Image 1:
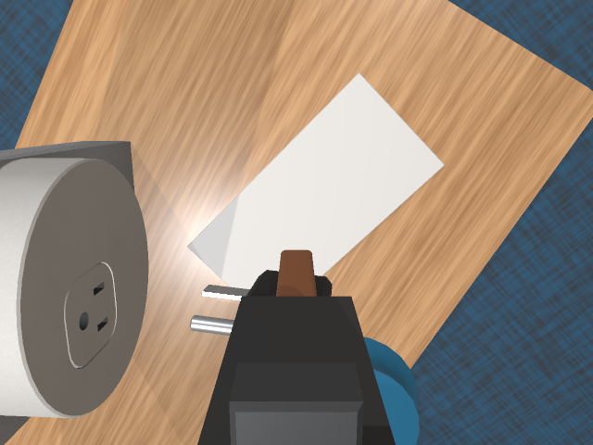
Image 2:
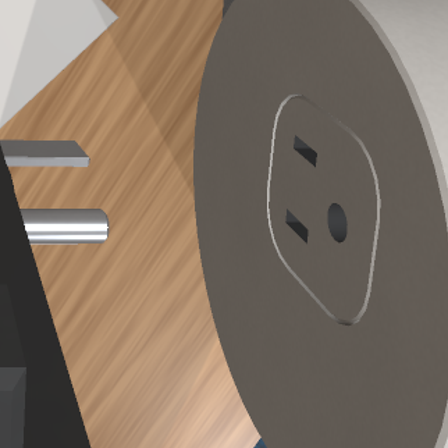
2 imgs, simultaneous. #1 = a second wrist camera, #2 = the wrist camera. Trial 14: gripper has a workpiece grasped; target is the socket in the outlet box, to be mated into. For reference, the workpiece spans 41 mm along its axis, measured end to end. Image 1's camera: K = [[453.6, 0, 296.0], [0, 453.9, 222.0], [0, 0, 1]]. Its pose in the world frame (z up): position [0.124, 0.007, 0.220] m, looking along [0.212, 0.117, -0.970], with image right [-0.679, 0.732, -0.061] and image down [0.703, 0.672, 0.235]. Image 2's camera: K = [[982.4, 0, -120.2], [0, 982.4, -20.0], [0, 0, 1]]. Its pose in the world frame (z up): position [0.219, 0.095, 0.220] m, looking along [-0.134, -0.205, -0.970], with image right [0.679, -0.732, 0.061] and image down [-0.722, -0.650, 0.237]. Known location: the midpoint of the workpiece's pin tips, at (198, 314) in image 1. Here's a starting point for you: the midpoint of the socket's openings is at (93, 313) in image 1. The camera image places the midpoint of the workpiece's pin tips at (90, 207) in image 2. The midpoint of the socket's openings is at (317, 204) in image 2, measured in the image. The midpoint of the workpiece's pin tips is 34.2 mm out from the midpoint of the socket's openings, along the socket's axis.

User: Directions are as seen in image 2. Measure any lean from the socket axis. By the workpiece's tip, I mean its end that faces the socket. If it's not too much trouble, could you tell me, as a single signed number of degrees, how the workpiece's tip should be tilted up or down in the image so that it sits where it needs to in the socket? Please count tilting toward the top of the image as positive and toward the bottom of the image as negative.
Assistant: +2°
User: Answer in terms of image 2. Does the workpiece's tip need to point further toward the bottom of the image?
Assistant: No
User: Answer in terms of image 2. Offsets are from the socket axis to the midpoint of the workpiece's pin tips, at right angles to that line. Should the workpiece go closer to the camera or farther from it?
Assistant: Closer
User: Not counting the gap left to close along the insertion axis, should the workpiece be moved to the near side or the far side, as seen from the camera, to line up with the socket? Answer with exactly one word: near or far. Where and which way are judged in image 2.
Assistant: near
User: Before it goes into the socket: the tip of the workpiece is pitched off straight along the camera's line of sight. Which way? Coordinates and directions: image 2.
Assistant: Away from the lens
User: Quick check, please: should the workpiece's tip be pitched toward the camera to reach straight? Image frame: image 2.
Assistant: Yes
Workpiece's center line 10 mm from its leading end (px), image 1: (229, 318)
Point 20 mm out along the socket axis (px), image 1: (154, 314)
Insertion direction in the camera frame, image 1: [-1.00, -0.01, 0.06]
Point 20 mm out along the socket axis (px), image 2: (186, 207)
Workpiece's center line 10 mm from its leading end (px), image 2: (25, 207)
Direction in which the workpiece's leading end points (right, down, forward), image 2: [0.99, 0.03, 0.15]
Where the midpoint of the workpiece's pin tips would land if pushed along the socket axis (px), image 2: (313, 200)
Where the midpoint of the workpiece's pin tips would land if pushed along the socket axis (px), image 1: (94, 311)
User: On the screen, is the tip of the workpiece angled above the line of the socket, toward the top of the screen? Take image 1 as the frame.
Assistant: Yes
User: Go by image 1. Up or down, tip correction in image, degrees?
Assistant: Down 6°
